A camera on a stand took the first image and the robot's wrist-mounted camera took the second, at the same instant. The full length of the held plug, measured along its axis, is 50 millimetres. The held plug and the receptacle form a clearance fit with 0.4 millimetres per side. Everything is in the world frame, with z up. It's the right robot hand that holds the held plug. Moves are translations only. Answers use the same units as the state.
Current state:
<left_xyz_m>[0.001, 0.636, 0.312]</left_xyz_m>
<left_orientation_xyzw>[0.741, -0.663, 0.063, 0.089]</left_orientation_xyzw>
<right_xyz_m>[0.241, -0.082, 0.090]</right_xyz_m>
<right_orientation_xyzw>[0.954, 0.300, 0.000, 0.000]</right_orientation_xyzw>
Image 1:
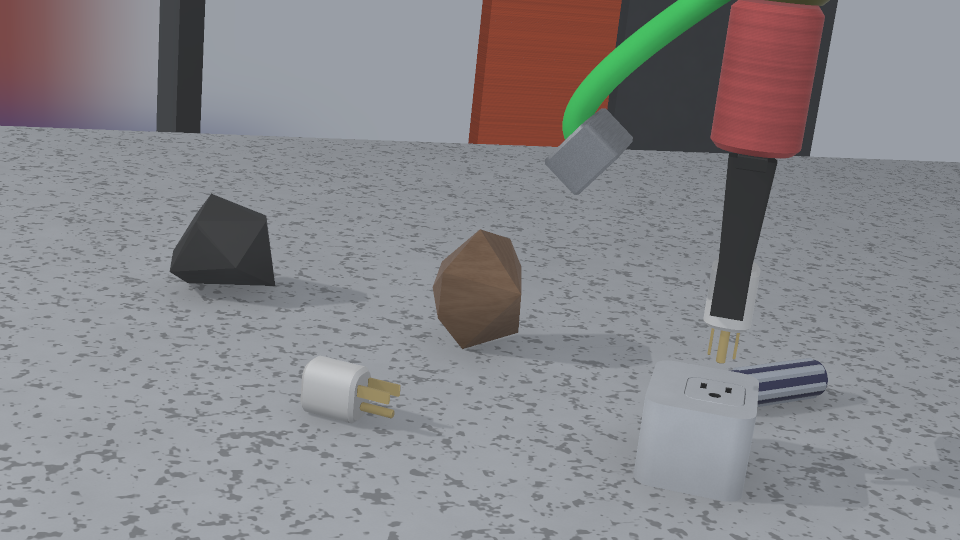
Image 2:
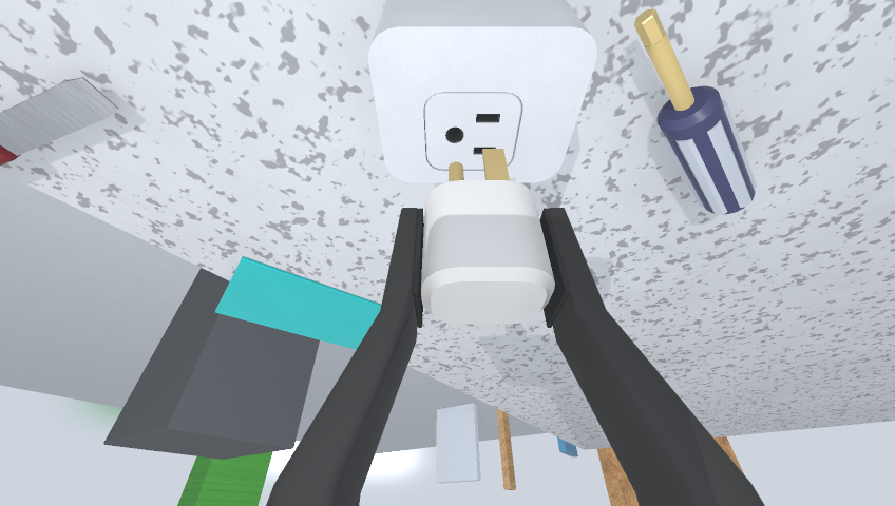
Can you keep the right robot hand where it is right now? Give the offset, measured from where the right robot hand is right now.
[0.000, 0.000, 0.000]
